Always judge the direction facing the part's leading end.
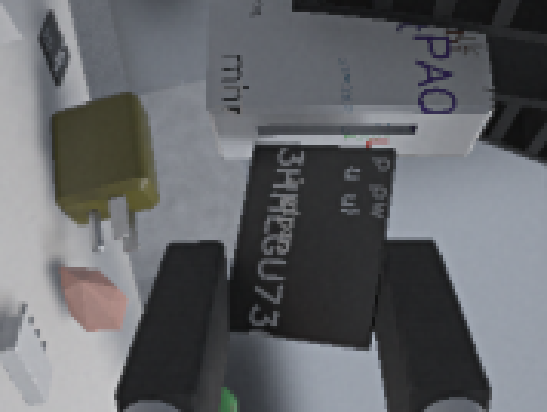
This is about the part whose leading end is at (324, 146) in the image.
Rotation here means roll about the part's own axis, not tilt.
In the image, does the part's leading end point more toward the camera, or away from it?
away
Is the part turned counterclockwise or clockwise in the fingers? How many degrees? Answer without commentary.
clockwise, 17°
